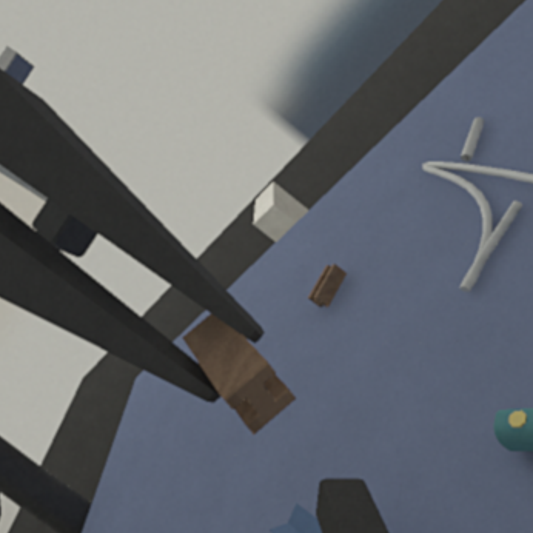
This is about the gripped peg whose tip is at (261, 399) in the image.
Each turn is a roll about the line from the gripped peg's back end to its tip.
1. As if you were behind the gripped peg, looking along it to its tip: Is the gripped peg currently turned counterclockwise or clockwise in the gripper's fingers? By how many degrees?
Counterclockwise, 18°
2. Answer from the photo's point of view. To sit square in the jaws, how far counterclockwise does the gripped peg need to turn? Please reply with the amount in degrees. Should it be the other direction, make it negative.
18
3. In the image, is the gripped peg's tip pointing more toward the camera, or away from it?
Toward
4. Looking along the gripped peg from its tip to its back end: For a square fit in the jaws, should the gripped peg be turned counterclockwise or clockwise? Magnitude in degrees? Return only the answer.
Counterclockwise, 18°
